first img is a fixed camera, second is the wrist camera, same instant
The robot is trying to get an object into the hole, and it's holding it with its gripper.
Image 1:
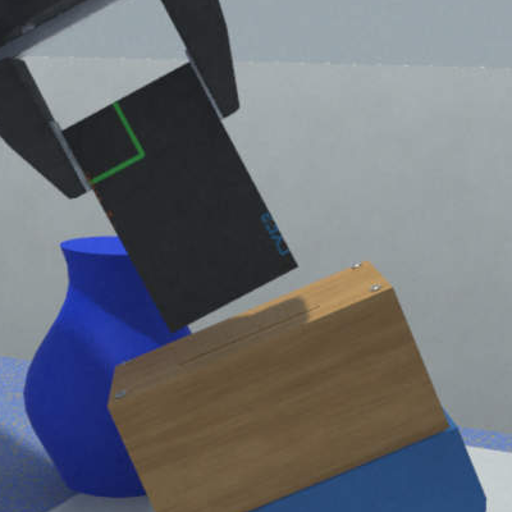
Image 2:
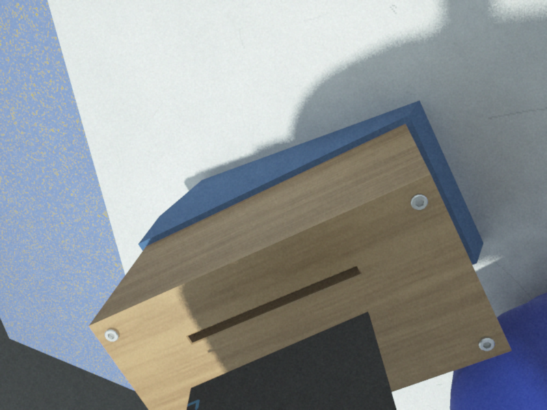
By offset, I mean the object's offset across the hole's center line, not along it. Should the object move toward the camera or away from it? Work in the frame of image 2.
toward
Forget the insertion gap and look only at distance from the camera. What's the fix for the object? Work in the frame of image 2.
Move it toward the camera.
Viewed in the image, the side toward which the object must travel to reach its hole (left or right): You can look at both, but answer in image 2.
Left
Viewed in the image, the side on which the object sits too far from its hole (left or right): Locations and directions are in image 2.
Right
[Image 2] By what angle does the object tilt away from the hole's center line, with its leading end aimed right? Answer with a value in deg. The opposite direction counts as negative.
-6
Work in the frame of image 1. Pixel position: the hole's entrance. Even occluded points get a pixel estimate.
(249, 335)
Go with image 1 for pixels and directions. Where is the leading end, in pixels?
(234, 300)
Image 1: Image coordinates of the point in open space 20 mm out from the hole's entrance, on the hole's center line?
(228, 286)
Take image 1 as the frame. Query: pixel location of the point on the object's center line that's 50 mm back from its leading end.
(171, 182)
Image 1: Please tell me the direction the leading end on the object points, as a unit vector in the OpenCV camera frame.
[0.47, 0.88, 0.09]
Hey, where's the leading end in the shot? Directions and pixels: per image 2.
(277, 351)
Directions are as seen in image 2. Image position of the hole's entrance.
(270, 306)
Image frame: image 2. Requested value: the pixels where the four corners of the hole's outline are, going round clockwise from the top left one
(187, 336), (356, 266), (360, 274), (192, 343)
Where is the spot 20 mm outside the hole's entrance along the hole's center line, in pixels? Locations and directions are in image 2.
(262, 348)
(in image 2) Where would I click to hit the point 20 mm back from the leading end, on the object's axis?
(278, 402)
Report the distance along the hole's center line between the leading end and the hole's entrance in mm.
13 mm
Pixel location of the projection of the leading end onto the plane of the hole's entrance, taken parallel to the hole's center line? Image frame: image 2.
(281, 325)
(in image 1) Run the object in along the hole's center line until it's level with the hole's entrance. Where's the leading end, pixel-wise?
(248, 331)
